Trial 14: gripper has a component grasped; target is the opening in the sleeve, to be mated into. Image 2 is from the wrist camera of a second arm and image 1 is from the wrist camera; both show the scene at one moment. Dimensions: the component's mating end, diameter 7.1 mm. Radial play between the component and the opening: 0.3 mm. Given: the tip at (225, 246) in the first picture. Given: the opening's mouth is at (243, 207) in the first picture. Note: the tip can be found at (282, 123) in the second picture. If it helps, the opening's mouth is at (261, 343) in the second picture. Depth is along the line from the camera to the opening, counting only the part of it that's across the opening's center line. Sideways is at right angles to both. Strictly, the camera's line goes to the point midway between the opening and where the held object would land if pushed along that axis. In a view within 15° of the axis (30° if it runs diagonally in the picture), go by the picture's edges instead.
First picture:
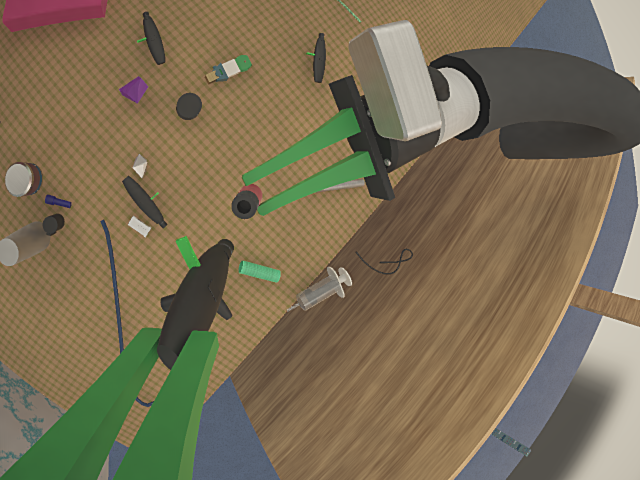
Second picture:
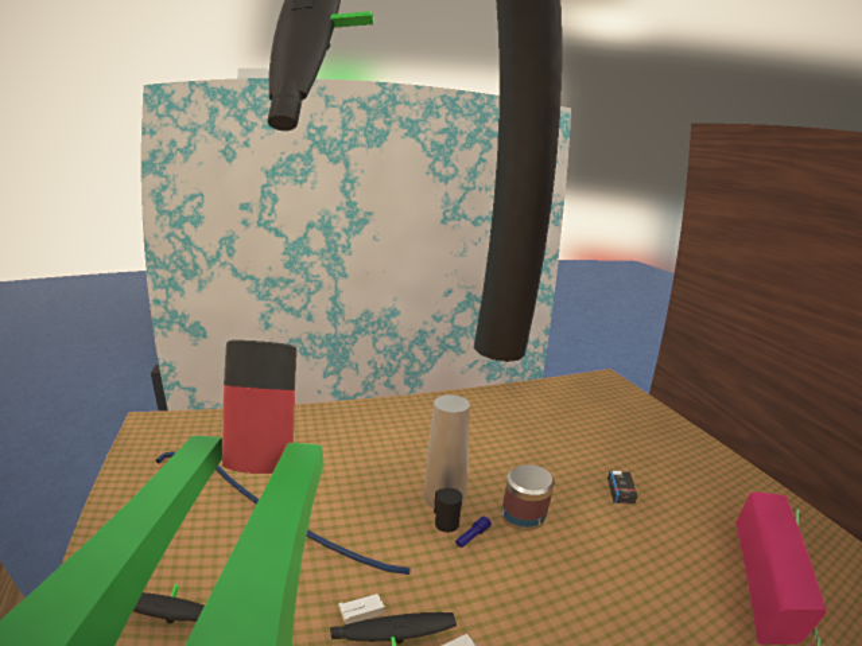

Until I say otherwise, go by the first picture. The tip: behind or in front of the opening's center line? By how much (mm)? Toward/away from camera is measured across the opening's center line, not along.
Behind, 0.8 mm
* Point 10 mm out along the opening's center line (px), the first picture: (240, 212)
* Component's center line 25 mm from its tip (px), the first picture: (210, 276)
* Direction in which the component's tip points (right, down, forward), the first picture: [-0.06, -0.36, 0.93]
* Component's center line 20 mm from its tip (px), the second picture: (297, 56)
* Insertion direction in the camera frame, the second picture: [-0.03, 0.99, -0.16]
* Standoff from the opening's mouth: 48.5 mm
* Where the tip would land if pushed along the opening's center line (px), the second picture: (253, 343)
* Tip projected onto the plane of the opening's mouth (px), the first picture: (245, 209)
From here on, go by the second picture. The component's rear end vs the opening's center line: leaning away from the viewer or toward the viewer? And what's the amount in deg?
0°
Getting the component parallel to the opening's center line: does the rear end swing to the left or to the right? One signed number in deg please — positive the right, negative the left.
0
